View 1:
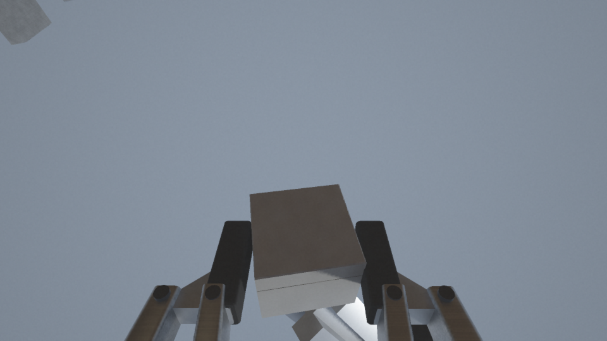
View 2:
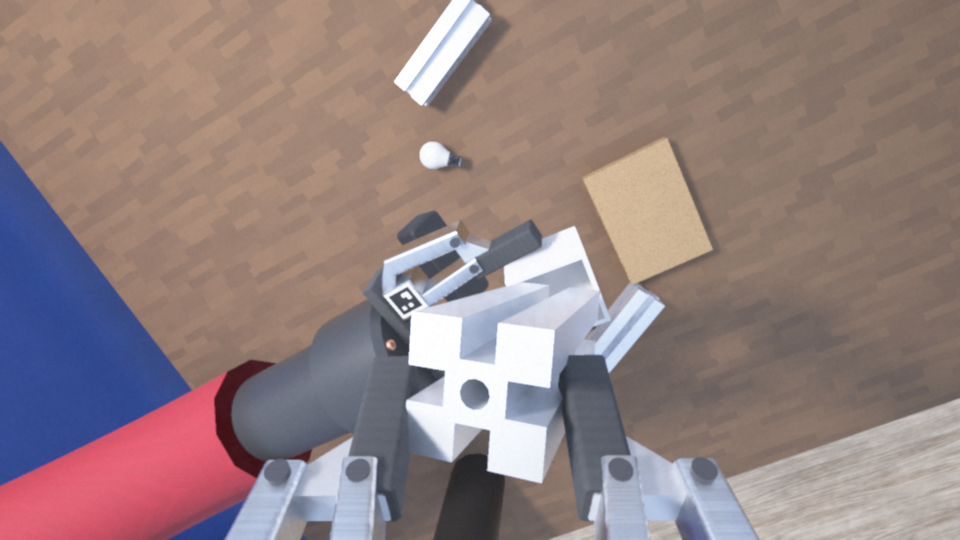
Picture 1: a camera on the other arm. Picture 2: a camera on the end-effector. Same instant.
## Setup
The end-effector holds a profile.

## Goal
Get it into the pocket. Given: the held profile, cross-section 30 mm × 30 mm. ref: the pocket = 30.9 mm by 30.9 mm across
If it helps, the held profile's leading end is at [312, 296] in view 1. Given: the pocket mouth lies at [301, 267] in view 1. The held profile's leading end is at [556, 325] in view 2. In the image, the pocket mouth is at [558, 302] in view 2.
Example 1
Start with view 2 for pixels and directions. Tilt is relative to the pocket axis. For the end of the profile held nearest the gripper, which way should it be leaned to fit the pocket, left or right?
right
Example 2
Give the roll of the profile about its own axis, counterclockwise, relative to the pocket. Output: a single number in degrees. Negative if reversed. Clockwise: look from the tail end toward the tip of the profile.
-23.8
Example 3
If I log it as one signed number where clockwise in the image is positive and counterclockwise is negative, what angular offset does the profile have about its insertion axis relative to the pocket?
23.8°
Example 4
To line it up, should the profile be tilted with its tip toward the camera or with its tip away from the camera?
Tilt it 27.6° with its tip toward the camera.
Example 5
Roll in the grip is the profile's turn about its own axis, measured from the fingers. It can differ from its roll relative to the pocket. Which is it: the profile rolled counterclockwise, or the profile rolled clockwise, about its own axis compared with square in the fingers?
Clockwise
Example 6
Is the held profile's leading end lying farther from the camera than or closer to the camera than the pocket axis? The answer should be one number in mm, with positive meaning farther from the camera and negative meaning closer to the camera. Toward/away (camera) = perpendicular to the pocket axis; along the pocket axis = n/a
-4.4
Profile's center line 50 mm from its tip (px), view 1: [354, 334]
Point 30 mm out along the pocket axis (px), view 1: [300, 299]
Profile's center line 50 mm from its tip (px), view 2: [524, 352]
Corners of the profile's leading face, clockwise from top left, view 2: [521, 282], [600, 290], [593, 370], [515, 358]
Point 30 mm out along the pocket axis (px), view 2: [568, 343]
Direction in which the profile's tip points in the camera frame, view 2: [0.33, -0.04, 0.94]
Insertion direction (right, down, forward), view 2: [0.03, -0.45, 0.89]
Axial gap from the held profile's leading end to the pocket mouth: 23.3 mm
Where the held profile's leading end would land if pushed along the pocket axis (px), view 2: [550, 294]
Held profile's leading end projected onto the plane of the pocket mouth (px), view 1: [314, 270]
